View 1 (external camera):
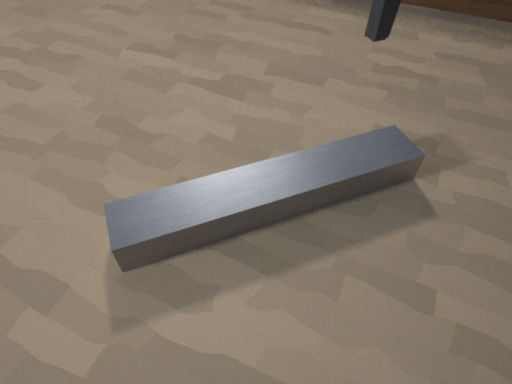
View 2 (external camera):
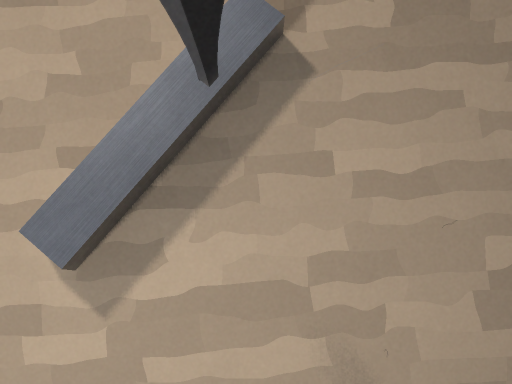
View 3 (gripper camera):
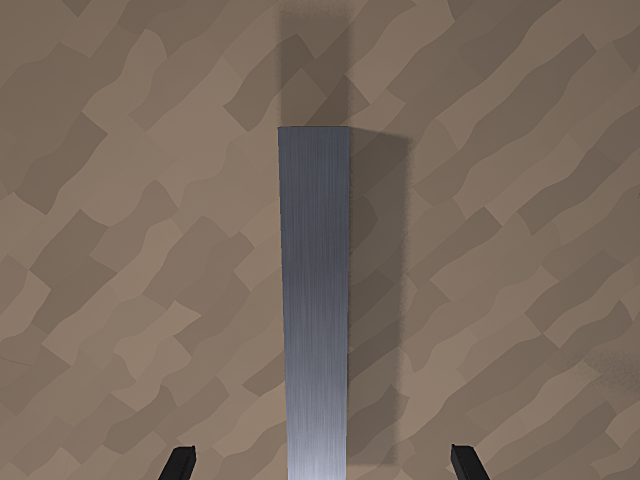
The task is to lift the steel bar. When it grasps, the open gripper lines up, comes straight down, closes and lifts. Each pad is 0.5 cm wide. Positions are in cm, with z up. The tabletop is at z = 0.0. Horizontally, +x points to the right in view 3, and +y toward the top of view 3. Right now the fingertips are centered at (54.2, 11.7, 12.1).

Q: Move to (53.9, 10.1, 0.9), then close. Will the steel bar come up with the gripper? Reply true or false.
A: true

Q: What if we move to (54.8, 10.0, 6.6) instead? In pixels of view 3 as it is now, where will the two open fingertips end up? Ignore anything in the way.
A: (250, 389) and (424, 388)

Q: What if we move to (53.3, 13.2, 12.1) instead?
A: (156, 405) and (420, 404)

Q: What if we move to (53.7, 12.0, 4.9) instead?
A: (228, 326) and (392, 325)

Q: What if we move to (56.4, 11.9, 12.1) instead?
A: (274, 447) and (530, 445)

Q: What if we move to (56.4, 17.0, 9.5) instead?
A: (279, 241) and (512, 240)

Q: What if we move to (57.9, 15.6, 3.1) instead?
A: (326, 234) and (484, 233)

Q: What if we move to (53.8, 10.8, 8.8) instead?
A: (209, 408) and (408, 407)
